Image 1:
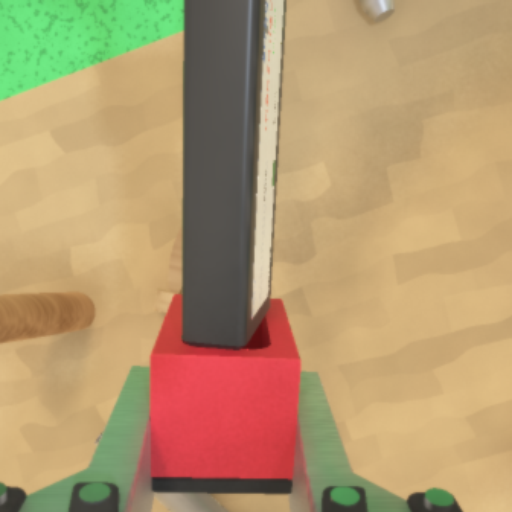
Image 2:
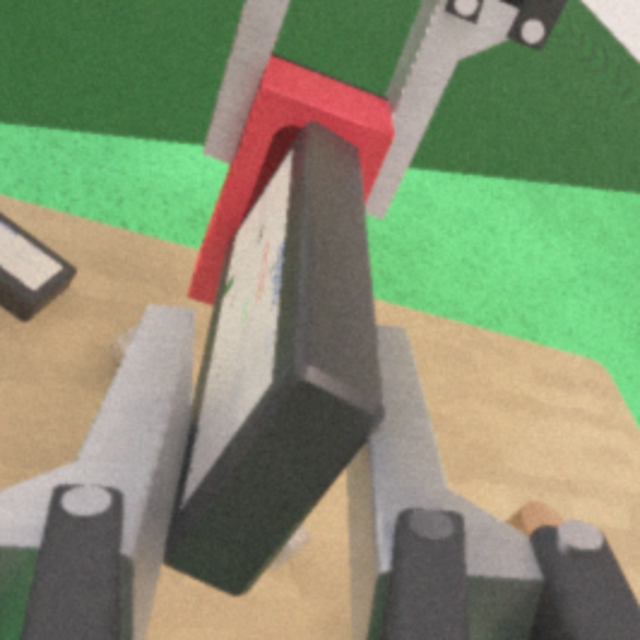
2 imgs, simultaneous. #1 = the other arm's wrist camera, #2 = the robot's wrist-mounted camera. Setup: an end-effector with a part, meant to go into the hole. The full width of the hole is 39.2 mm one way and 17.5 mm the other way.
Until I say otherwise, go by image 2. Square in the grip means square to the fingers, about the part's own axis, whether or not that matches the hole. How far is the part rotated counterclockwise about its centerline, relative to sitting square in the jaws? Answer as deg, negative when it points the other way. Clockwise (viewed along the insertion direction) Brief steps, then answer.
Across its tip, its midline runs from [270, 187] to [312, 212]
Square in the fingers, that would run from [266, 197] to [316, 202]
So it's rolled about 27° clockwise
Final answer: -27

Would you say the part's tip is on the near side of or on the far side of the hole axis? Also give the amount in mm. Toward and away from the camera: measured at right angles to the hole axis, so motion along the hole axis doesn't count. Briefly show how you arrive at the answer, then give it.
Image 2: tip at [291, 200], hole at [287, 219]
Image 1: tip at [230, 326], hole at [227, 321]
Let g be the gap along the axis, d the offset away from image 2's camera, and s the offset to the right in image 2
s ≈ 0.6 mm
In image 2 it looks -4.1 mm out along the axis: 0.37 g + 0.93 d = -4.1
In image 1 it looks -1.0 mm out along the axis: 0.96 g + 0.25 d - 0.07 s = -1.0
Solving: g = 0.2 mm, d = -4.5 mm
Final answer: near side, 4.5 mm

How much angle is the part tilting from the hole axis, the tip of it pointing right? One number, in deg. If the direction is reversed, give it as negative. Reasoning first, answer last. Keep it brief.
Tip at [291, 200]
50 mm back along its center line: [282, 310]
If it were straight, that would be at [282, 310]
The difference has a component of 0.0 px right
At about 6.23 px/mm, that's 0.0 / 6.23 = 0.0 mm
Its rear end leans asin(0.0 / 50) = 0° that way
Final answer: 0

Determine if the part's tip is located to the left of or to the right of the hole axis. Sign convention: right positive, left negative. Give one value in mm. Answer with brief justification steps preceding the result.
Tip at [291, 200], hole at [287, 219]
Gap along the axis ≈ 0.1 mm
Pushed straight in, it lands at [291, 199]
Its miss has a component of 2.9 px right
Scale that way ≈ 4.87 px/mm
Offset = 2.9 / 4.87 = 0.6 mm
Final answer: 0.6

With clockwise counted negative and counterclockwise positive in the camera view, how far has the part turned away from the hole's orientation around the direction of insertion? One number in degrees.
-12°
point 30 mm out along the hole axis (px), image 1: [231, 179]
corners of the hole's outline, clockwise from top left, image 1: [192, 299], [263, 302], [272, 350], [180, 346]
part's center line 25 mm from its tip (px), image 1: [234, 206]
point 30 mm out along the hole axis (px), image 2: [281, 281]
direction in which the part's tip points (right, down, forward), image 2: [-0.04, -0.47, 0.88]
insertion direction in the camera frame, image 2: [-0.04, -0.47, 0.88]
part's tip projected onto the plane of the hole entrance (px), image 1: [230, 327]

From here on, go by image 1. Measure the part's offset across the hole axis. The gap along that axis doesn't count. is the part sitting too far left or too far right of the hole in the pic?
too far right
